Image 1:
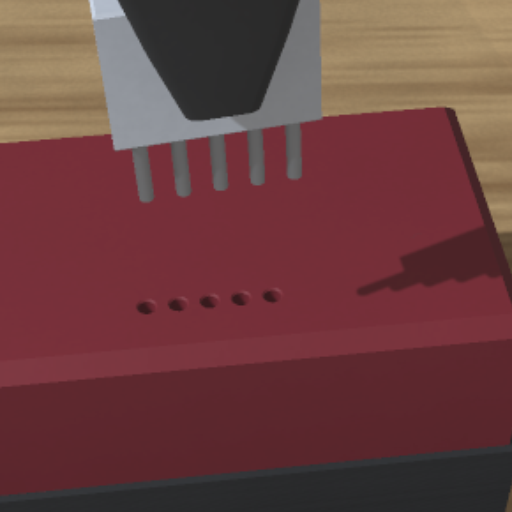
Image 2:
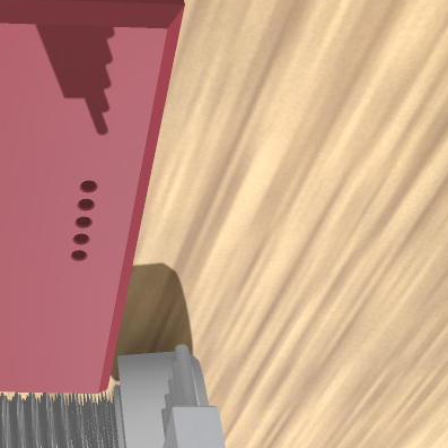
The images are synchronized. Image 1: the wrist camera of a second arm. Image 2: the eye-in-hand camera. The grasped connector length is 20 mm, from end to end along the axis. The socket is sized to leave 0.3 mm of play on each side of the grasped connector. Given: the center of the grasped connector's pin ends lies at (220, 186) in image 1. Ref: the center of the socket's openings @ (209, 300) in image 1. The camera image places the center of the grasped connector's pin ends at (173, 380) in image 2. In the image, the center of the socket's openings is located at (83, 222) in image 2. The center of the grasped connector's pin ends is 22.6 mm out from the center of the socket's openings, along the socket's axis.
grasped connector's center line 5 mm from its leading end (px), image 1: (216, 142)
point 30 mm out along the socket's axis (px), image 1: (199, 63)
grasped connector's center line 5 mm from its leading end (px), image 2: (180, 425)
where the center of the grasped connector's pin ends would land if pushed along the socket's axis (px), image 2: (148, 219)
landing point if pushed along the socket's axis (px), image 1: (226, 355)
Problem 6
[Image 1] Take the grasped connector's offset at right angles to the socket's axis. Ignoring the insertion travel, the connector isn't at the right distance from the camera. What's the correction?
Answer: Move it farther from the camera.
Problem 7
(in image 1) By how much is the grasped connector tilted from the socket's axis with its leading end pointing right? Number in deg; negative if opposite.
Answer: 2.7
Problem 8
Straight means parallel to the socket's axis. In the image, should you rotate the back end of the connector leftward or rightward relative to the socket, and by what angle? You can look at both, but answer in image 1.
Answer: Rightward, 2.7°
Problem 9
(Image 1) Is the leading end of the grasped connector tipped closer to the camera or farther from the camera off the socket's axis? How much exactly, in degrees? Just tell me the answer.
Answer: 0.0°
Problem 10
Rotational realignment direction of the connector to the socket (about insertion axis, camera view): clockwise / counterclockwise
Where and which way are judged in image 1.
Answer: clockwise
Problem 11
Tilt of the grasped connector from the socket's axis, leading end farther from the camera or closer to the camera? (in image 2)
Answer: closer
